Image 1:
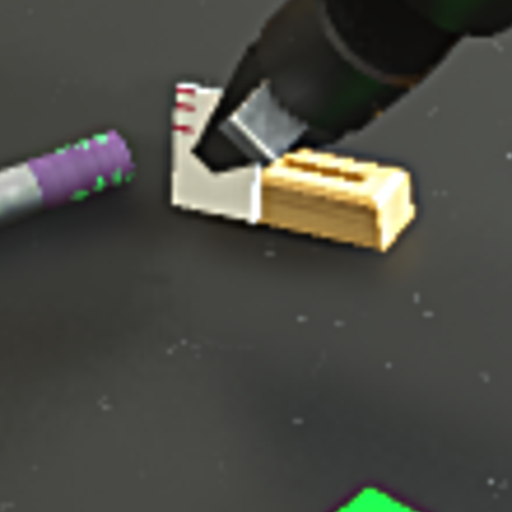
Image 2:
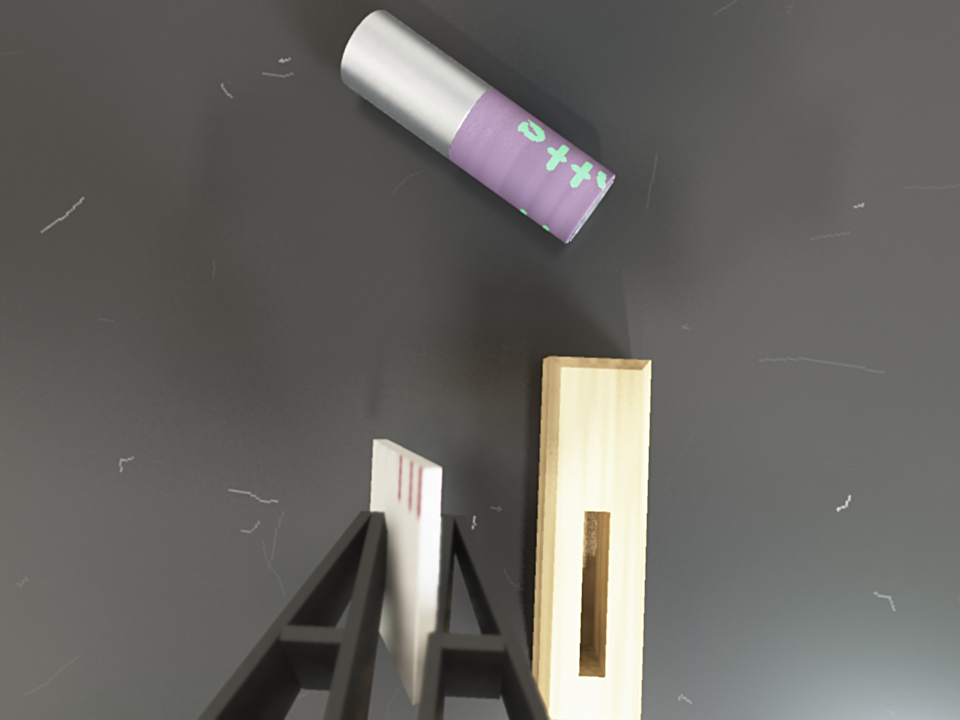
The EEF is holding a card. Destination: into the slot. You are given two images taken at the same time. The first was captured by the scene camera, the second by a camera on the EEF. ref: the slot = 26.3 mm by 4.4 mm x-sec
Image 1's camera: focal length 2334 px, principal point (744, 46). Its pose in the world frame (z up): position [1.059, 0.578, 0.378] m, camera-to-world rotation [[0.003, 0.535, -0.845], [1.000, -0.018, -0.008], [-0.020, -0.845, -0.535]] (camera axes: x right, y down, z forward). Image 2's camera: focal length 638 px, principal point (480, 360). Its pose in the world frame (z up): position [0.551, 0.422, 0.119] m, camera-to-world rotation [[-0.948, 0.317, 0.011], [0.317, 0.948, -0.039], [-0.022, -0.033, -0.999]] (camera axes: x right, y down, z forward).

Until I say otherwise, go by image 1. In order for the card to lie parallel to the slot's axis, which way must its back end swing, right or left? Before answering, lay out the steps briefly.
Leading end at (214, 212)
30 mm back along its center line: (219, 100)
If it were straight, that would be at (197, 115)
The difference has a component of 23.0 px right
At about 4.06 px/mm, that's 23.0 / 4.06 = 5.7 mm
Its back end leans asin(5.7 / 30) = 11° that way, so its leading end points left
Answer: left
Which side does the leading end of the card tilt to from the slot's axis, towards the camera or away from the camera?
towards
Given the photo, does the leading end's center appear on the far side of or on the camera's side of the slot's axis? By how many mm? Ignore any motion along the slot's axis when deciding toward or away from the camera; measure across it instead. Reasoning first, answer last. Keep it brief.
Image 1: leading end at (214, 212), slot at (323, 170)
Image 2: leading end at (376, 519), slot at (594, 593)
Let g be the gap along the axis, d the offset away from image 1's camera, and s the offset to the right in image 1
s ≈ -29.3 mm
In image 1 it looks -6.5 mm out along the axis: 0.82 g + 0.57 d + 0.02 s = -6.5
In image 2 it looks -24.8 mm across the axis (right is positive): 0.99 d + 0.14 s = -24.8
Solving: g = 7.3 mm, d = -20.9 mm
Answer: 20.9 mm to the camera's side
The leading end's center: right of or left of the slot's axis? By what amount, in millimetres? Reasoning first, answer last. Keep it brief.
Leading end at (214, 212), slot at (323, 170)
Gap along the axis ≈ 7.1 mm
Pushed straight in, it lands at (218, 234)
Its miss has a component of 113.3 px left
Scale that way ≈ 3.87 px/mm
Offset = 113.3 / 3.87 = 29.3 mm
Answer: 29.3 mm left
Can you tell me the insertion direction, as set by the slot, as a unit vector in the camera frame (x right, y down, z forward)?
[0.02, 0.84, 0.54]
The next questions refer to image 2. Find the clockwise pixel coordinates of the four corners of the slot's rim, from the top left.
(583, 510), (610, 511), (605, 678), (578, 676)
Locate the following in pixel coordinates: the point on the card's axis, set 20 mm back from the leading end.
(403, 554)
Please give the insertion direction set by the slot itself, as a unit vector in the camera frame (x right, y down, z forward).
[0.02, 0.03, 1.00]
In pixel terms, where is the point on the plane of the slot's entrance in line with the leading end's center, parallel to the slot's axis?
(384, 510)
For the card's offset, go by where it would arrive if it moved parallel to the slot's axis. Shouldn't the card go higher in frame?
No
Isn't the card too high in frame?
Yes
